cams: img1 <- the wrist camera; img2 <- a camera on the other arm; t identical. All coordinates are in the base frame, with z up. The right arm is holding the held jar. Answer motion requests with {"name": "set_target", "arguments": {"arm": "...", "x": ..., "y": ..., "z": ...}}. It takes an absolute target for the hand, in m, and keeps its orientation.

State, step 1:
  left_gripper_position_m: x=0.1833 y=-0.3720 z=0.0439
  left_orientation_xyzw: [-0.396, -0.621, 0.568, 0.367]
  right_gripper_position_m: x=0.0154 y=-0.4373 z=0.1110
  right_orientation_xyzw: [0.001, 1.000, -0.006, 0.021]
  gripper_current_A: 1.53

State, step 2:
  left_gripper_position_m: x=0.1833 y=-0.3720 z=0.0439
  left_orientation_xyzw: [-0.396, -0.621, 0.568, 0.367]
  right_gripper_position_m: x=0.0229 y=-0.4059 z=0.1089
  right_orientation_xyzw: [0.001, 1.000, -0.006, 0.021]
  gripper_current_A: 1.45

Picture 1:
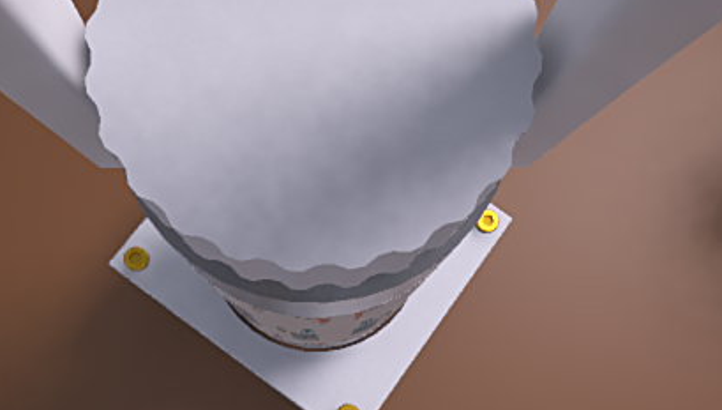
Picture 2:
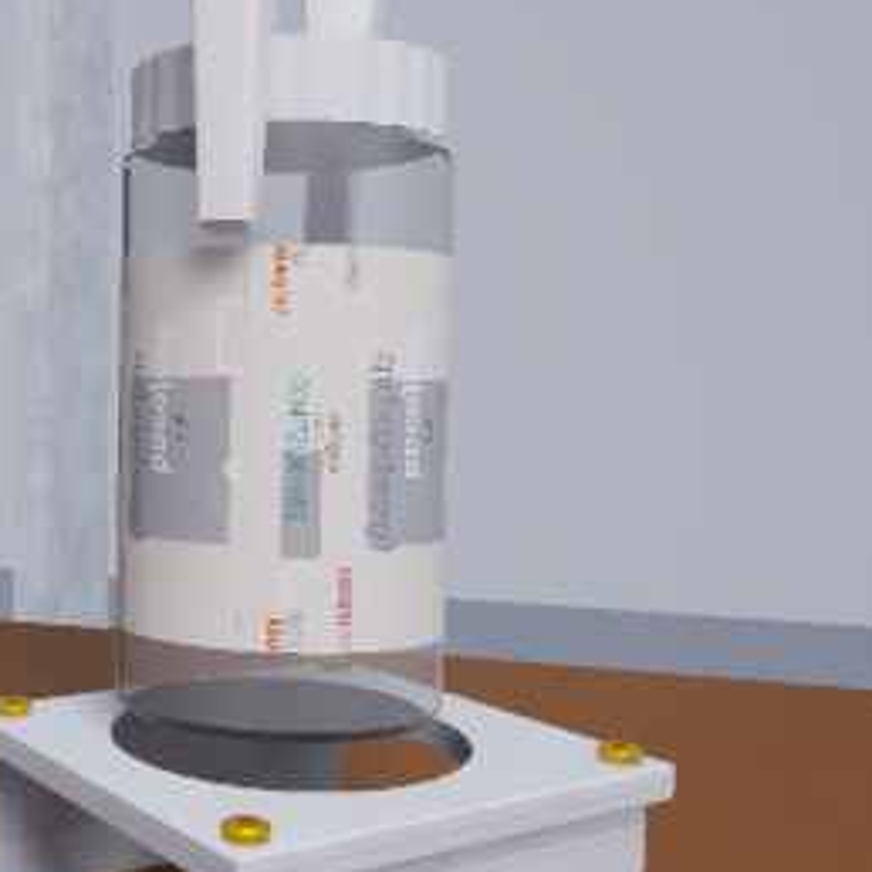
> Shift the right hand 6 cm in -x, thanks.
{"name": "set_target", "arguments": {"arm": "right", "x": -0.0371, "y": -0.4059, "z": 0.1089}}
